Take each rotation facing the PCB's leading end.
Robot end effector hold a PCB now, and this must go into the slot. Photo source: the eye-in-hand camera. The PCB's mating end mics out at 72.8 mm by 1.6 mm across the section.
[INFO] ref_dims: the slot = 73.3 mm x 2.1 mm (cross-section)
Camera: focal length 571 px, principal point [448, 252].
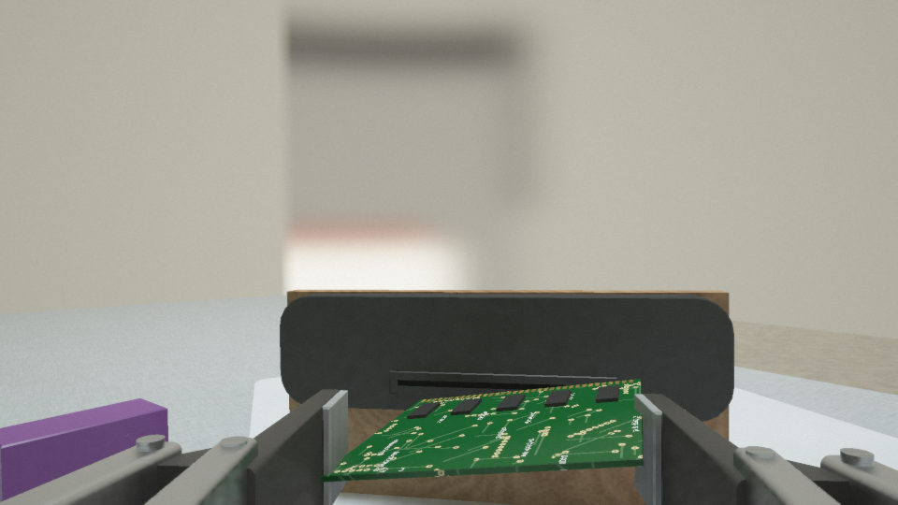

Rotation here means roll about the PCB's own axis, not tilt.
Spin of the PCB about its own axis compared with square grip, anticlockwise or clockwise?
Clockwise
